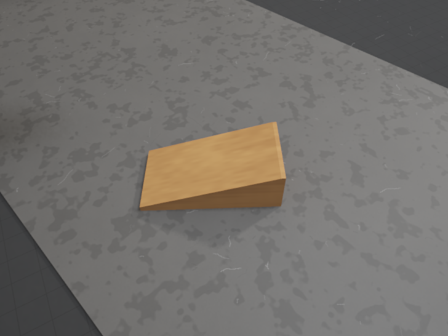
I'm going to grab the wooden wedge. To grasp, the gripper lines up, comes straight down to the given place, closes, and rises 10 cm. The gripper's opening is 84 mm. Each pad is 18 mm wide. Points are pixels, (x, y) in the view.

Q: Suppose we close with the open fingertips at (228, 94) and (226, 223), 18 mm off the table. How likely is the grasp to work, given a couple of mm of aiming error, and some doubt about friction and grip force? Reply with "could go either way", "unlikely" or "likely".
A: could go either way
